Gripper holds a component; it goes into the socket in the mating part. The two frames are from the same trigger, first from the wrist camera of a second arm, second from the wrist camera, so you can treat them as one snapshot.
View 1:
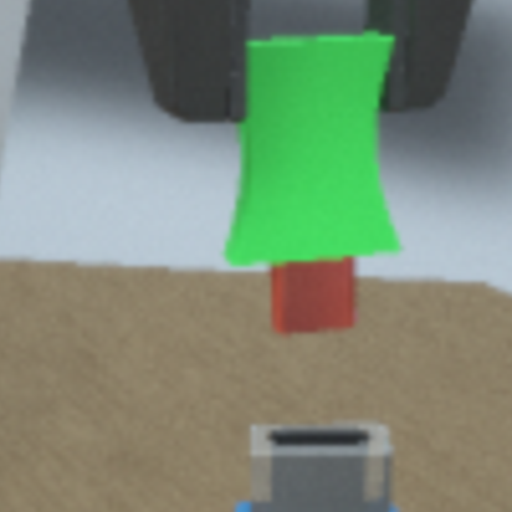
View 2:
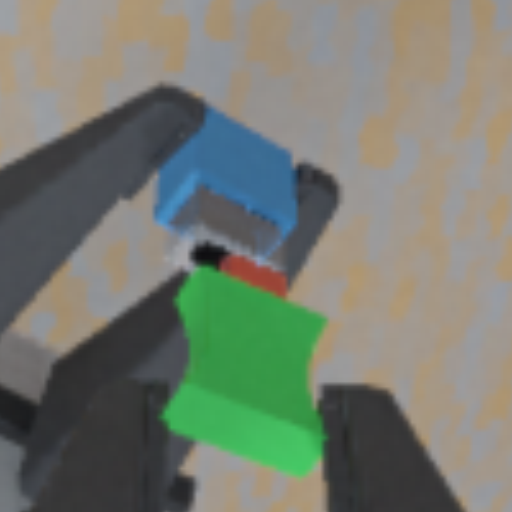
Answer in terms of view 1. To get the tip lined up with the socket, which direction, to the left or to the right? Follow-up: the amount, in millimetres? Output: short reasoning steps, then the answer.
Tip at (315, 327), socket at (319, 436)
Gap along the axis ≈ 9.2 mm
Pushed straight in, it lands at (314, 412)
Its miss has a component of 5.5 px to the left
Scale that way ≈ 9.89 px/mm
Offset = 5.5 / 9.89 = 0.6 mm
=> 0.6 mm right
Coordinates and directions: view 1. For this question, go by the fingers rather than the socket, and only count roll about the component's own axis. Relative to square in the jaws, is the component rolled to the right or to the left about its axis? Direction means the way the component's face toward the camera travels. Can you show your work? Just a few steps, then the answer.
Across its tip, its midline runs from (275, 331) to (354, 323)
Square in the fingers, that would run from (281, 335) to (347, 319)
So it's rolled about 24° to the left
=> Left
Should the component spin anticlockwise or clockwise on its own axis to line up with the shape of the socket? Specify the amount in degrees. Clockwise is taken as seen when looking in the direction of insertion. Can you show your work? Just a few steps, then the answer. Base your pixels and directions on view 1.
Across its tip, its midline runs from (275, 331) to (354, 323)
Matched to the socket, that would run from (275, 329) to (355, 325)
So it's rolled about 8° anticlockwise
=> 8 deg clockwise
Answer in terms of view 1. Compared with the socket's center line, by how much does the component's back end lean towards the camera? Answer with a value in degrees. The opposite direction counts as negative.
0
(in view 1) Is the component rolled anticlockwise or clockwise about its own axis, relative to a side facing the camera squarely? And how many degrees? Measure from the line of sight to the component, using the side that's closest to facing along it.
Hard to tell from this view: probably between 11 deg clockwise and 18 deg anticlockwise. A closer look or another angle would help.
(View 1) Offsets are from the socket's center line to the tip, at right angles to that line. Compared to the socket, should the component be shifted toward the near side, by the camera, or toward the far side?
Toward the near side, 7.0 mm.
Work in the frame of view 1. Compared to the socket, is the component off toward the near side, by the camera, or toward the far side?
Toward the far side, 7.0 mm.
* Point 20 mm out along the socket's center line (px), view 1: (321, 238)
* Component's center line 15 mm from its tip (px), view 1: (309, 182)
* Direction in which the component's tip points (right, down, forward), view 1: [0.05, 0.99, 0.15]
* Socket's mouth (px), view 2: (224, 265)
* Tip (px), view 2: (254, 272)
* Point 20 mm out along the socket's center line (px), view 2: (223, 365)
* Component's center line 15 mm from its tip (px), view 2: (250, 348)
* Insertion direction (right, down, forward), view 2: [0.02, -0.39, 0.92]
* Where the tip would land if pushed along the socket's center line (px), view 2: (253, 229)
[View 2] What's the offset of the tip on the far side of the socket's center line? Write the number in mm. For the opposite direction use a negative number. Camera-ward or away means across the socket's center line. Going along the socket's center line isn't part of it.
-5.9
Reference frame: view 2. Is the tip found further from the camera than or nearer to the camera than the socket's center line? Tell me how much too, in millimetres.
5.9 mm nearer
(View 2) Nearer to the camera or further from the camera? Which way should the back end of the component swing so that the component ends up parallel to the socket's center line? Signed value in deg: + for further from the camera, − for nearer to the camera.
2
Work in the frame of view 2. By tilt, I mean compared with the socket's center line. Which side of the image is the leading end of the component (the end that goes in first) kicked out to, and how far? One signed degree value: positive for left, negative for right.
-3°
